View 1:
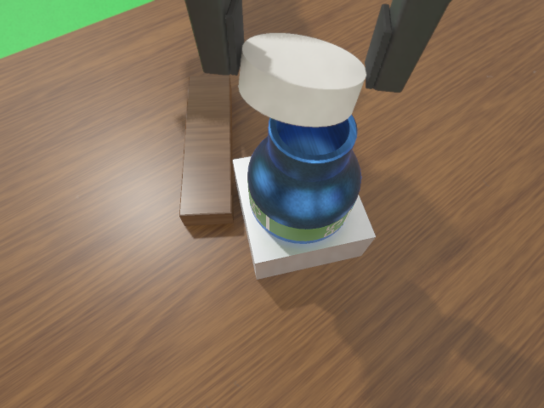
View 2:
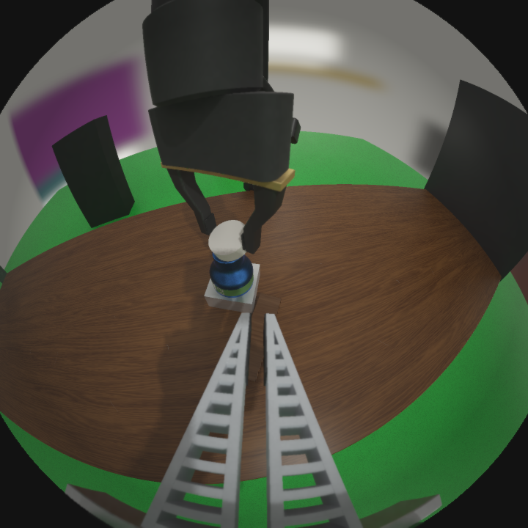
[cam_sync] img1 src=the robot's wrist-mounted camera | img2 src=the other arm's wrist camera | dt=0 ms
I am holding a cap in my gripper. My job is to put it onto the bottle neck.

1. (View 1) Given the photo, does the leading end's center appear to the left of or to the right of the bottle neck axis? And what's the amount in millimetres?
7.7 mm left
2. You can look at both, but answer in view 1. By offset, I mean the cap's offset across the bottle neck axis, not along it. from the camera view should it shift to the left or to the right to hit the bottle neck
to the right
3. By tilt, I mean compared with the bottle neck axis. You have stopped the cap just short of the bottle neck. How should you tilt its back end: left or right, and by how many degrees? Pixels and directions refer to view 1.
Left, 5.9°
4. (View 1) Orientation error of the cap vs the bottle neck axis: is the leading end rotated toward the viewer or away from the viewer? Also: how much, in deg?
17.2° toward
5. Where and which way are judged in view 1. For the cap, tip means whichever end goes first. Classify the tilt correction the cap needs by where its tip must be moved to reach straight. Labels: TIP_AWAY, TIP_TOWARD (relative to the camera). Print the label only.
TIP_AWAY
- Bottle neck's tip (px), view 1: (313,125)
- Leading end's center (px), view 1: (296,94)
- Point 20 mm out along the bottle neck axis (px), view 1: (320,85)
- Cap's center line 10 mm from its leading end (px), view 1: (303,66)
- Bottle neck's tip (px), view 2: (227,250)
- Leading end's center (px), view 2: (231,243)
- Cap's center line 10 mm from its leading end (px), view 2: (228,238)
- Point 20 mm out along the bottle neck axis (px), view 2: (225,237)
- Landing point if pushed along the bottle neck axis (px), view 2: (233,253)
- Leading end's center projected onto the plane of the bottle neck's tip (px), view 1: (293,122)
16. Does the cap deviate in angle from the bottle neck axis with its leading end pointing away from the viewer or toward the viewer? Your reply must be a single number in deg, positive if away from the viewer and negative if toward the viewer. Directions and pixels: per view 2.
8.6
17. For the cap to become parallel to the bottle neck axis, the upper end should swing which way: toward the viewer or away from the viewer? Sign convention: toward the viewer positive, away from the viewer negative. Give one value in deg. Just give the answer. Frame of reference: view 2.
-8.6
